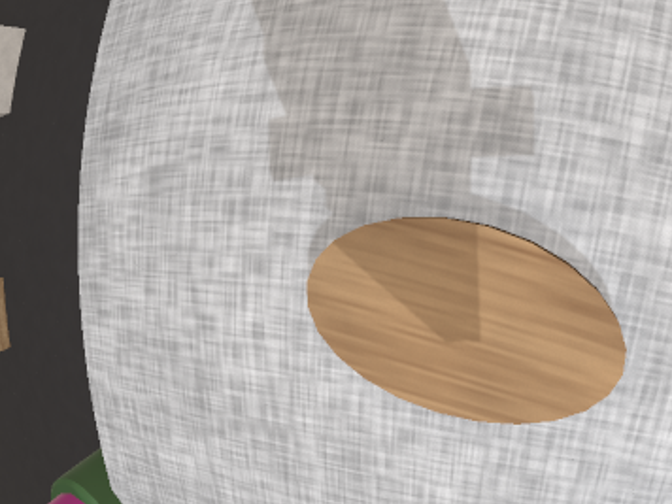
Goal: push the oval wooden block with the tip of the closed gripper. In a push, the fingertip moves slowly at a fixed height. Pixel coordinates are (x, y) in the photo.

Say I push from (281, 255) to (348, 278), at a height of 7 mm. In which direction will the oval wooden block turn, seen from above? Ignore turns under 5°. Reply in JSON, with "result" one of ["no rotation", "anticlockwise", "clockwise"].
{"result": "no rotation"}
